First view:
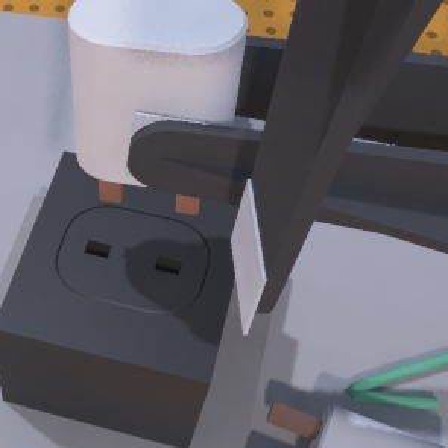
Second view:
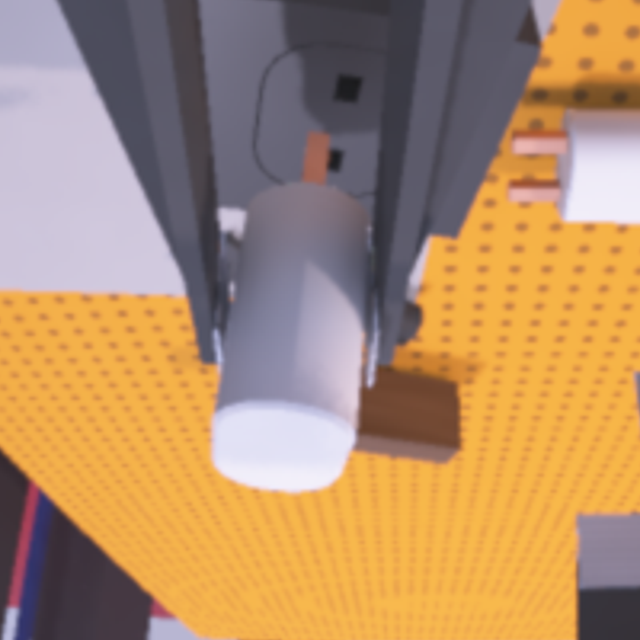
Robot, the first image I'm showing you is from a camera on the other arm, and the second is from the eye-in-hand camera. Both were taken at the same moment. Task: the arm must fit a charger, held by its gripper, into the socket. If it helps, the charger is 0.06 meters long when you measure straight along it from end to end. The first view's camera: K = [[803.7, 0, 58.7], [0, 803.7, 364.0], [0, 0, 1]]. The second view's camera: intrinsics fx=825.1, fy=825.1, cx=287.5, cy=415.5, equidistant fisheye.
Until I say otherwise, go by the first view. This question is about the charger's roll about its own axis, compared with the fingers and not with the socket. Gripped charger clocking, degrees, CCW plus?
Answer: -6°
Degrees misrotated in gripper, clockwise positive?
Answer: +6°
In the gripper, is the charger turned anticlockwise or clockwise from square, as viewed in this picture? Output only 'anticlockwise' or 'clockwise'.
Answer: clockwise
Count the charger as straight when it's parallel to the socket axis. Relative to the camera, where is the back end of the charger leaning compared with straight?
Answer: Away from the camera
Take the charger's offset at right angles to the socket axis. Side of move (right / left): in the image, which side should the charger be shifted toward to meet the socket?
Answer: Left
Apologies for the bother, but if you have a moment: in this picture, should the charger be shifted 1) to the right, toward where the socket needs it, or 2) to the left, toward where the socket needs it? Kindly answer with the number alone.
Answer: 2
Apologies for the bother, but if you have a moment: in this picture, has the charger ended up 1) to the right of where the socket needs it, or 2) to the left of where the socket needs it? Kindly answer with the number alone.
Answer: 1
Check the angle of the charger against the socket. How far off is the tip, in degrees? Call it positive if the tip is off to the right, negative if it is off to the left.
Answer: +4°
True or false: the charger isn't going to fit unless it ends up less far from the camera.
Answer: True
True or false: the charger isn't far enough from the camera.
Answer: False
